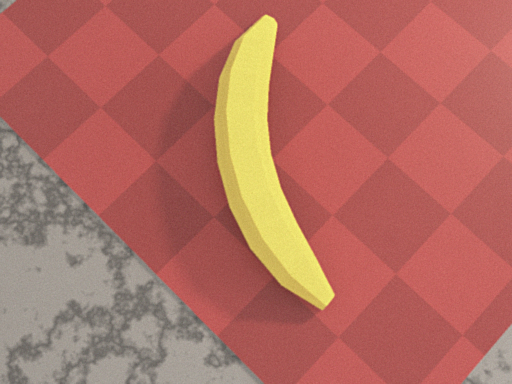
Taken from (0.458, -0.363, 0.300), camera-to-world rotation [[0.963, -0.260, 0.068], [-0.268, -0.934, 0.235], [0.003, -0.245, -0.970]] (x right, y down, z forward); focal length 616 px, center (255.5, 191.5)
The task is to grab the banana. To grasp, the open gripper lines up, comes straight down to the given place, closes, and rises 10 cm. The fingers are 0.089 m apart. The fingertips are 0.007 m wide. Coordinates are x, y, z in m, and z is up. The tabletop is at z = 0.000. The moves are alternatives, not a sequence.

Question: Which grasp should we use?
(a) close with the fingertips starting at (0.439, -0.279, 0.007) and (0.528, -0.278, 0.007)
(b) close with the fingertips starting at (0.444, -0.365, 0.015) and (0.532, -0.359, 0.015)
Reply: (a)

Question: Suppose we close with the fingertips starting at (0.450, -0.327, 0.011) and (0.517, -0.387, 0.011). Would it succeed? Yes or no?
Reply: No

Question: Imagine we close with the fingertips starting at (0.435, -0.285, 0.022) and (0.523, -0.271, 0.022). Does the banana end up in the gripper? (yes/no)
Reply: no

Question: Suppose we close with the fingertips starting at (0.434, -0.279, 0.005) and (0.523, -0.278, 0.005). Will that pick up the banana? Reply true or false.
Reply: true

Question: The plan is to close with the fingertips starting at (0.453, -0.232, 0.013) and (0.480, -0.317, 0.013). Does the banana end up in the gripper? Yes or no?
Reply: No
